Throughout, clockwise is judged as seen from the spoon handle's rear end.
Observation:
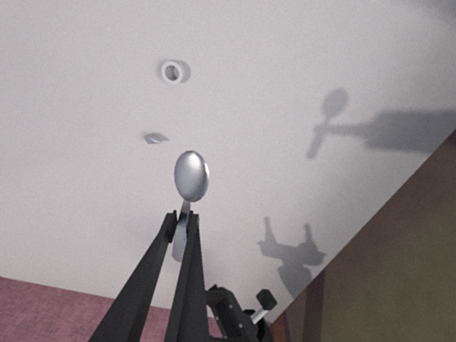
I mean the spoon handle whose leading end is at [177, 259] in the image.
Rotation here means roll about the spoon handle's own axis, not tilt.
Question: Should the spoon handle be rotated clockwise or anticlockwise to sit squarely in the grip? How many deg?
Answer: 24 deg anticlockwise

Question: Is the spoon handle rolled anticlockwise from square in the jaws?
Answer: no
